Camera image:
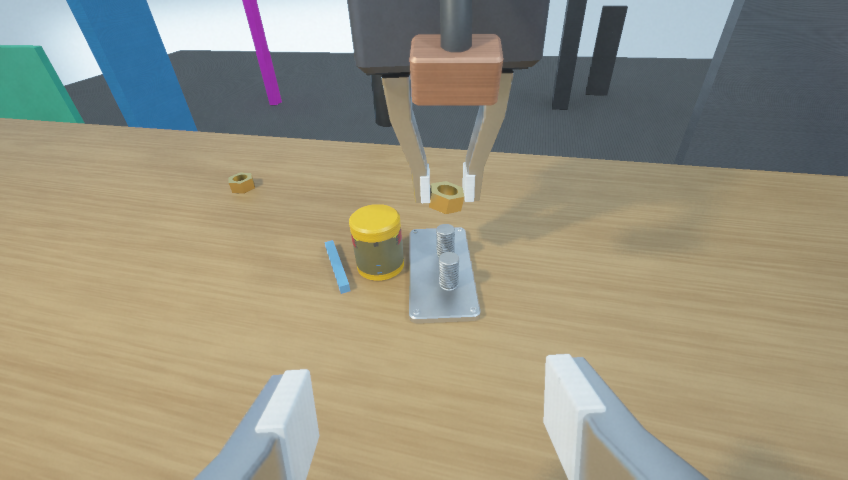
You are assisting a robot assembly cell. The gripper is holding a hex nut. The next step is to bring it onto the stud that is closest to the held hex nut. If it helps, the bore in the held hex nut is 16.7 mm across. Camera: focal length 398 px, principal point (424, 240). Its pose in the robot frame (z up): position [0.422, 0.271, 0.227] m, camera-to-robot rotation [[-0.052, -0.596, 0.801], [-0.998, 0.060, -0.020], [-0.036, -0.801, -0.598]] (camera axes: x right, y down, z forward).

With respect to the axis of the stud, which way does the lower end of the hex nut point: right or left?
Left
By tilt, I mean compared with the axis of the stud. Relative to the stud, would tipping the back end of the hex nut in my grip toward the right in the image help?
No
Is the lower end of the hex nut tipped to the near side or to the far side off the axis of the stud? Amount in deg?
2 degrees to the near side
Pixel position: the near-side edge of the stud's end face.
(445, 233)
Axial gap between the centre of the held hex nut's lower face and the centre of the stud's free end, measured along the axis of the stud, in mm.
24.1 mm
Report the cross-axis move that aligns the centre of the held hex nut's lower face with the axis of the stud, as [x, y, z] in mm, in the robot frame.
[0.8, -0.8, 0.0]
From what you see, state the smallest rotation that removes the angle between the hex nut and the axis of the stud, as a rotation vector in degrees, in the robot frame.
[-11, -1, 0]
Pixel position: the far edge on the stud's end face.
(445, 223)
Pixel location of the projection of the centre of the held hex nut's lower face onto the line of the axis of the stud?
(445, 204)
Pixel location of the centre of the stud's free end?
(445, 228)
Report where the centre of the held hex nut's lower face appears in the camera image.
(444, 204)
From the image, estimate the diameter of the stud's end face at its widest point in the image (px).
17
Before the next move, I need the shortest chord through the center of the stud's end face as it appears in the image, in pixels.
10
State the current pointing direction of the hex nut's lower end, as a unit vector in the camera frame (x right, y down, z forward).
[-0.15, 0.80, 0.58]
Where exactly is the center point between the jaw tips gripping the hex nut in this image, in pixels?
(446, 195)
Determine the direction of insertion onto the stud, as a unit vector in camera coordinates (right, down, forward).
[0.04, 0.80, 0.60]
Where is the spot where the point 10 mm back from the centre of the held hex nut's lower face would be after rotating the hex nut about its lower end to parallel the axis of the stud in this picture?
(444, 193)
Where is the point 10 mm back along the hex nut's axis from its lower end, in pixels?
(446, 193)
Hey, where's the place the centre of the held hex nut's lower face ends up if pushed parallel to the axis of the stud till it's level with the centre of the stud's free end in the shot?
(444, 229)
